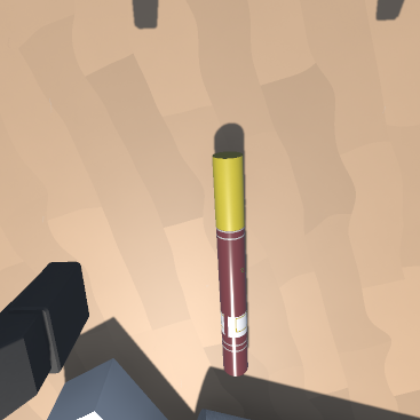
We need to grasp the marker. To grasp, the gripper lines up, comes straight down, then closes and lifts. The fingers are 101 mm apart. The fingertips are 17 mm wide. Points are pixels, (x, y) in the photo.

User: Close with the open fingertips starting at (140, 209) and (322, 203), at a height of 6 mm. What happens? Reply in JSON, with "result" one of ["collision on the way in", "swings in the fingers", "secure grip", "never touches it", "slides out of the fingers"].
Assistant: {"result": "secure grip"}
